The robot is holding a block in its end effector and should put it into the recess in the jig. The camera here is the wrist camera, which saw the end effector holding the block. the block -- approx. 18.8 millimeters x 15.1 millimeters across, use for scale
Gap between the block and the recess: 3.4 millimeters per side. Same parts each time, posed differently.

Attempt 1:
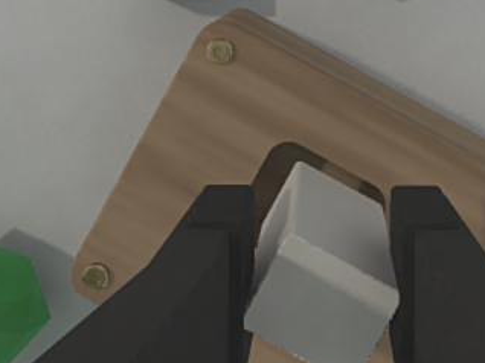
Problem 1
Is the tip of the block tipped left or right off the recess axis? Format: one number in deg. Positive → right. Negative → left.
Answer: 0
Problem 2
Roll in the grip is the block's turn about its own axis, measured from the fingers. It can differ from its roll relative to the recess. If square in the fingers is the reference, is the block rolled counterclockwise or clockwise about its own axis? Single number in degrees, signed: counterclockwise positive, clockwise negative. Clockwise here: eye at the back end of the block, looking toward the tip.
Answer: -28
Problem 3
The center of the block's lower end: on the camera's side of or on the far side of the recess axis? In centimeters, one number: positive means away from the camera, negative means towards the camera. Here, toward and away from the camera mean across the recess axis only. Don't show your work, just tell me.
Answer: -0.1

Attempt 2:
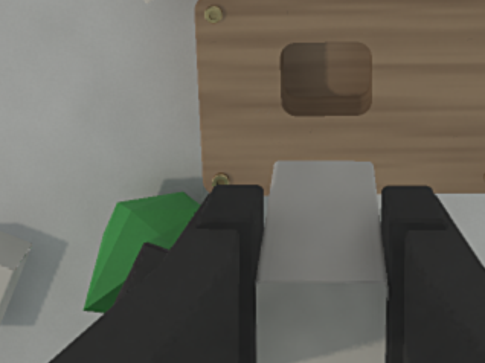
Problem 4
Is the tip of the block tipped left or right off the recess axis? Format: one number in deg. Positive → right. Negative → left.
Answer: 0
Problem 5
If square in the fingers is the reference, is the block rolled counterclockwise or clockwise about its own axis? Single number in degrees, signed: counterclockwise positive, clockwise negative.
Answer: 0
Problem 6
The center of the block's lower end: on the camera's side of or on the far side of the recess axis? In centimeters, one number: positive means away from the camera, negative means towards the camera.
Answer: -0.2

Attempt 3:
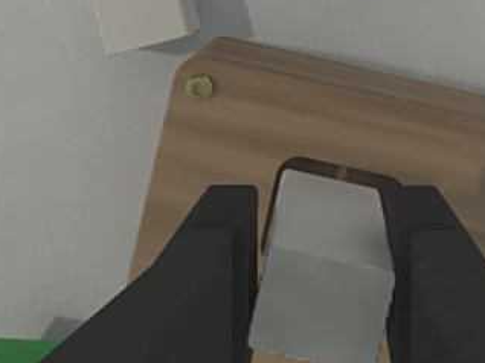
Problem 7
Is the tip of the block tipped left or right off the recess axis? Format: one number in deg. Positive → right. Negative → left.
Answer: 0
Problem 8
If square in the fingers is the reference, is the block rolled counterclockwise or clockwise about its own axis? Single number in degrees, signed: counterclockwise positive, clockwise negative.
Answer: -12
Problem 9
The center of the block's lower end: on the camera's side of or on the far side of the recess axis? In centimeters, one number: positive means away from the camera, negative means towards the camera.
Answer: -0.1

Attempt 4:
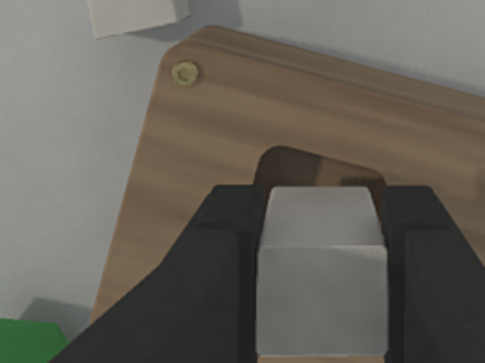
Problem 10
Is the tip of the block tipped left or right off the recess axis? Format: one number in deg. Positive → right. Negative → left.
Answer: -1
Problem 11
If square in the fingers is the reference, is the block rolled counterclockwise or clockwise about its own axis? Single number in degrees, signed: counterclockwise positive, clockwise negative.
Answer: 0
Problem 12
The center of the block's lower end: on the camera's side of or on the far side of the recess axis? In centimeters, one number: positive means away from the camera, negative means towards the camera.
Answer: 0.2

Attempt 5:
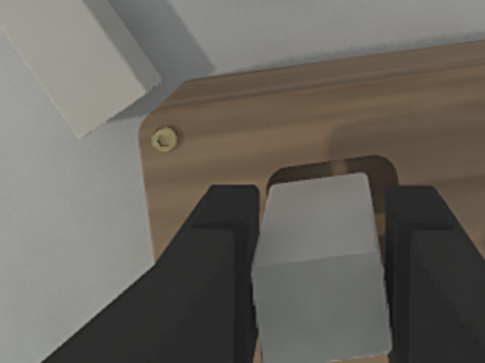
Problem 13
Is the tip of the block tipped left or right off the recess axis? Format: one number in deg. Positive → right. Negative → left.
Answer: 0
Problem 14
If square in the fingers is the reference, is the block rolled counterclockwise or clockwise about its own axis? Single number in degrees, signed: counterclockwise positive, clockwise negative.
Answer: 8
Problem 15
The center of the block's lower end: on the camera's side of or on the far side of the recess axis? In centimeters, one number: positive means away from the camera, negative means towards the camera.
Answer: -0.1

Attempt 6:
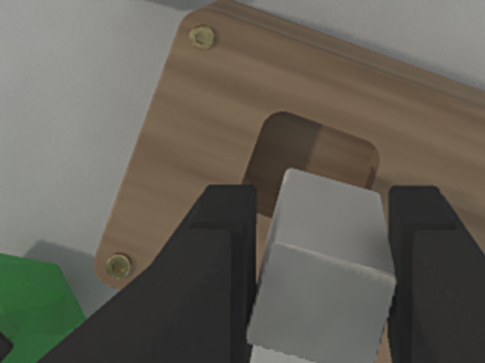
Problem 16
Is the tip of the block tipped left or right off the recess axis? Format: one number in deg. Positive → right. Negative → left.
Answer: 0
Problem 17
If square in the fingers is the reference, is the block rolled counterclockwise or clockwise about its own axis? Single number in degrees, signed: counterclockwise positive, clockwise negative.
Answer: -15
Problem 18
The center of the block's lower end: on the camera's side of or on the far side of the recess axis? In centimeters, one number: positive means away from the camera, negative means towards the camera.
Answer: 0.4

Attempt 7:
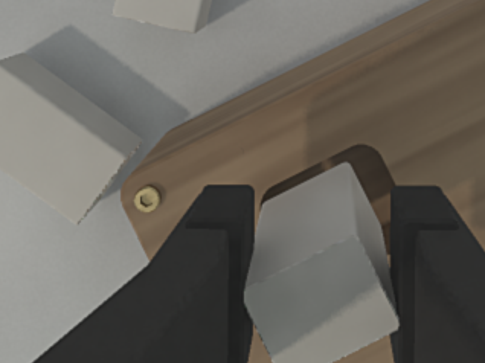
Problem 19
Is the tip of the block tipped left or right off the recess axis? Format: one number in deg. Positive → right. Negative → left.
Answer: 0
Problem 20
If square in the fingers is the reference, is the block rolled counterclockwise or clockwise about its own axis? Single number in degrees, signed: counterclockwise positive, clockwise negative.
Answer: 27
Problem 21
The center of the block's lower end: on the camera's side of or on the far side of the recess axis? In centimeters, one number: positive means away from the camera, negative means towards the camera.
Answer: 0.0

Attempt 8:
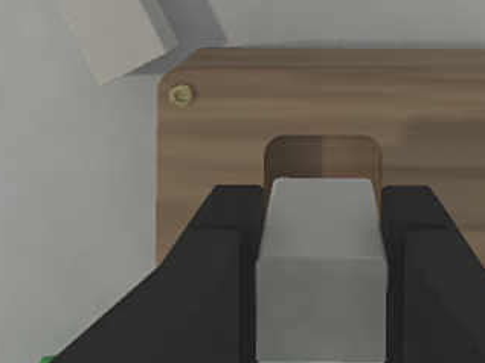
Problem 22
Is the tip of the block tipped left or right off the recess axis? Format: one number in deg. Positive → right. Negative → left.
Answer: 0
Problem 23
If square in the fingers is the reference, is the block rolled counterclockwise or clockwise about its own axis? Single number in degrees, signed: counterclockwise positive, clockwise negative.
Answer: 0
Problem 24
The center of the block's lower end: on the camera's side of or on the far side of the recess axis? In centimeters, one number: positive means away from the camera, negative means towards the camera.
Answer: 0.0
